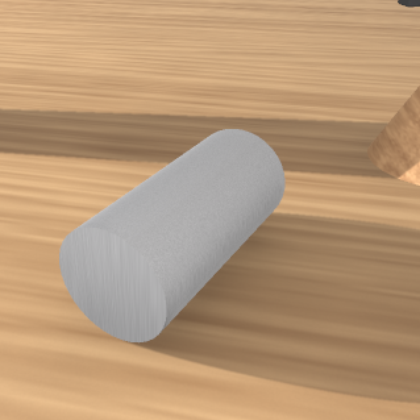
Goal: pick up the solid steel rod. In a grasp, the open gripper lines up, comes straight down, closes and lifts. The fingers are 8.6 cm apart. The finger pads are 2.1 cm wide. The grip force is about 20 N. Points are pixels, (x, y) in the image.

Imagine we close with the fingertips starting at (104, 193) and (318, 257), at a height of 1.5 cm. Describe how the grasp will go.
It's held firmly, and lifts cleanly.
